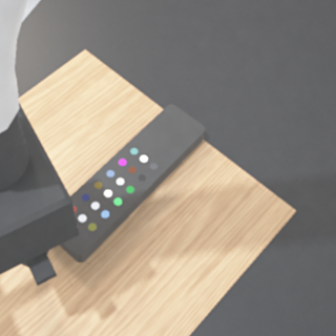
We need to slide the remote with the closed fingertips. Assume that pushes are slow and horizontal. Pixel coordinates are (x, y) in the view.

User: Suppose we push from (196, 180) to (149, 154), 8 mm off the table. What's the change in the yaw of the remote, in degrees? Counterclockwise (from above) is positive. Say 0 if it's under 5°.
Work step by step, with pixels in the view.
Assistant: In the view, it goes mostly left.
The center of mass is at (129, 177).
The push's line passes above the center of mass.
Pushing left, above the center of mass, turns it counterclockwise.
Answer: 20
